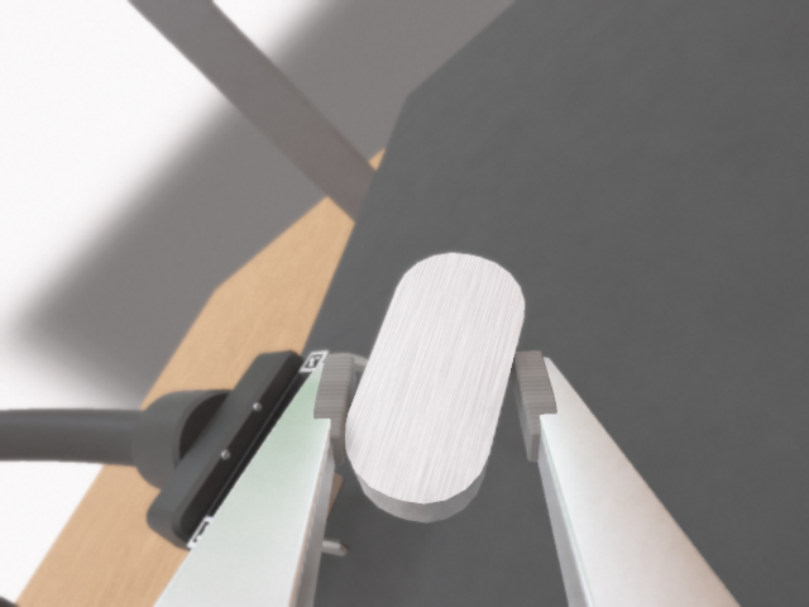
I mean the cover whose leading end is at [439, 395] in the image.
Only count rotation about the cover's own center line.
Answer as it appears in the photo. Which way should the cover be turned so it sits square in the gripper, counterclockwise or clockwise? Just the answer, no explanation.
counterclockwise

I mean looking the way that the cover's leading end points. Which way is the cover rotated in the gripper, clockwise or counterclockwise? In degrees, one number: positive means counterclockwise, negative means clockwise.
-18.0
